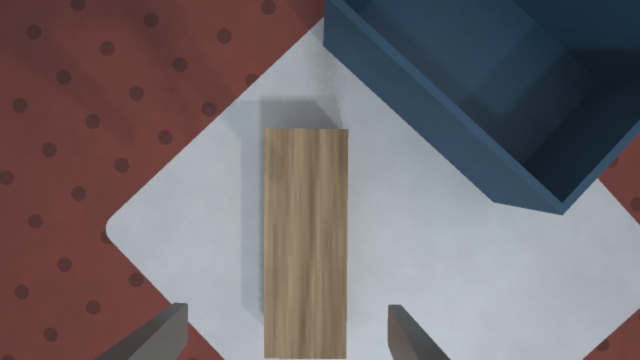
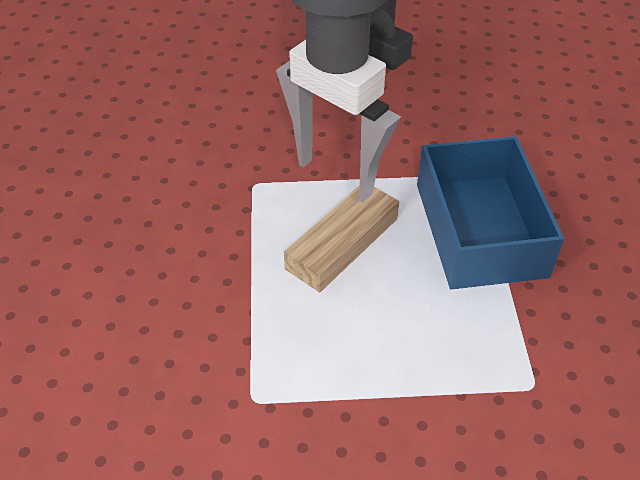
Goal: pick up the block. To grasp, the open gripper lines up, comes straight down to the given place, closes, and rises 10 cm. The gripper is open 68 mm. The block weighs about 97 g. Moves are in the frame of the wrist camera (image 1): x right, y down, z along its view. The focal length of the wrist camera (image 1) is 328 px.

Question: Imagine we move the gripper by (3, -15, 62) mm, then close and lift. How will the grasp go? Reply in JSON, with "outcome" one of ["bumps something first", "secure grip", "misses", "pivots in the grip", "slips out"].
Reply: {"outcome": "misses"}

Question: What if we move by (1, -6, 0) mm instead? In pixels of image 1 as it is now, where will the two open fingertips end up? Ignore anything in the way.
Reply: (190, 303) and (389, 305)

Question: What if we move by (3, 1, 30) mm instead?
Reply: (223, 294) and (379, 295)

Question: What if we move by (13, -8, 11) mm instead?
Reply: (234, 286) and (415, 287)
